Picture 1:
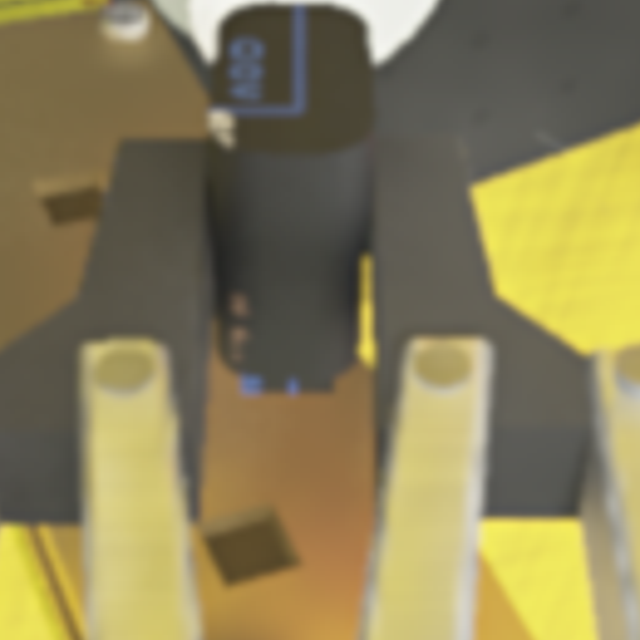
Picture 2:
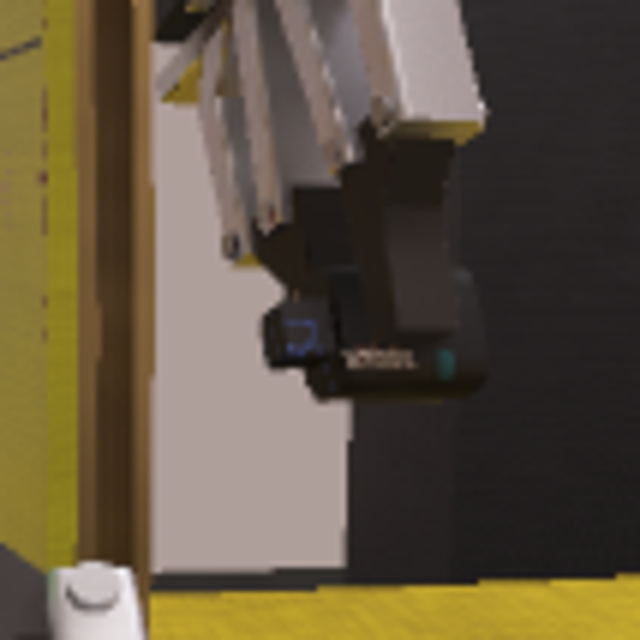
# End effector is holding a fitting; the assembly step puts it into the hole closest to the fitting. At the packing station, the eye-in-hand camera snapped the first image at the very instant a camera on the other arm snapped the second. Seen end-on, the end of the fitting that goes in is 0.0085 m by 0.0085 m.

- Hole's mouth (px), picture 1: (248, 544)
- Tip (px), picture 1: (288, 361)
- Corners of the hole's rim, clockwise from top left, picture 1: (194, 523), (271, 502), (303, 565), (225, 588)
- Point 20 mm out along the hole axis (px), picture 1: (264, 415)
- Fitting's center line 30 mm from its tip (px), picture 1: (292, 118)
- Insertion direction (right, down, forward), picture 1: [-0.11, 0.75, 0.66]
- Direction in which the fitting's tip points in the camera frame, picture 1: [-0.03, 0.74, 0.67]
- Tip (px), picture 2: (272, 335)
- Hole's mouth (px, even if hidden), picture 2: (108, 331)
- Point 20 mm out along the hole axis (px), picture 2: (232, 329)
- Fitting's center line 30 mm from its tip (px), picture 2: (435, 334)
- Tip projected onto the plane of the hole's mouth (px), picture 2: (112, 338)
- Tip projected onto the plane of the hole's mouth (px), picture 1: (265, 532)
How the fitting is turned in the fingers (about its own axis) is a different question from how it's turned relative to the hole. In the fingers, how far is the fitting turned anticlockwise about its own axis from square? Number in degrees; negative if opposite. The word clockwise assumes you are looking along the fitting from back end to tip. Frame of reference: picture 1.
0
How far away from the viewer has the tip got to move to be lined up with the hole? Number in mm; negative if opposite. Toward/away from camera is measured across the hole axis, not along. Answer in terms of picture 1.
-2
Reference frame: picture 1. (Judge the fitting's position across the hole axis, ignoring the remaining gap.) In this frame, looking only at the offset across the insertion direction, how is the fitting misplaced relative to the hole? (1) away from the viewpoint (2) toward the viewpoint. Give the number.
1
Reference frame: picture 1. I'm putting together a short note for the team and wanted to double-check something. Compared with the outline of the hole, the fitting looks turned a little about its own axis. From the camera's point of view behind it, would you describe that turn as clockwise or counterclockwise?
Clockwise
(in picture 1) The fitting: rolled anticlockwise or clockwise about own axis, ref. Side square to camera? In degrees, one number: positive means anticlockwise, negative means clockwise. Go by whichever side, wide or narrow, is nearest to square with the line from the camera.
0
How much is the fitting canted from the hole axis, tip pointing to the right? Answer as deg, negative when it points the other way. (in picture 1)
+5
